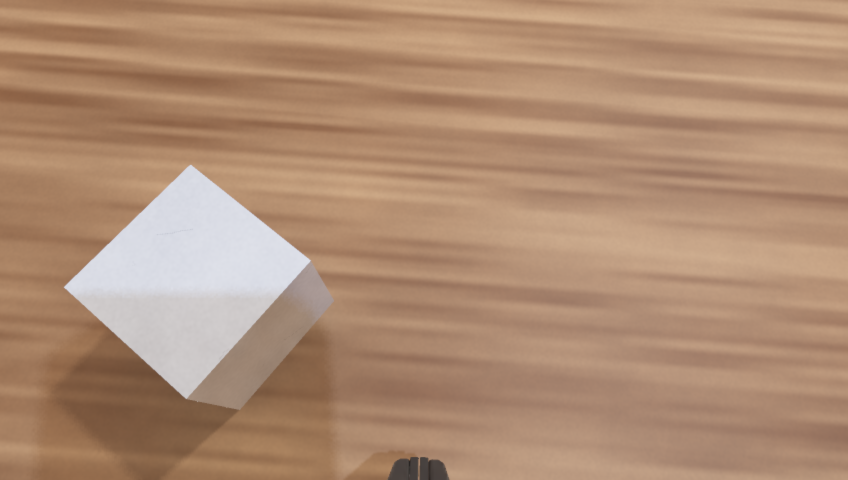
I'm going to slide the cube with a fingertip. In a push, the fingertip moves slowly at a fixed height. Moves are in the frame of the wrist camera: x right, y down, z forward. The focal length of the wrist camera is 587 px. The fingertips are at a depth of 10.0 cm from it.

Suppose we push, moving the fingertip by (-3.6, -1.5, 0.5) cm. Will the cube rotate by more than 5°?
Yes.

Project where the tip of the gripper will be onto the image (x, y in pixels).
(217, 373)

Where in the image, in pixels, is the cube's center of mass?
(216, 294)
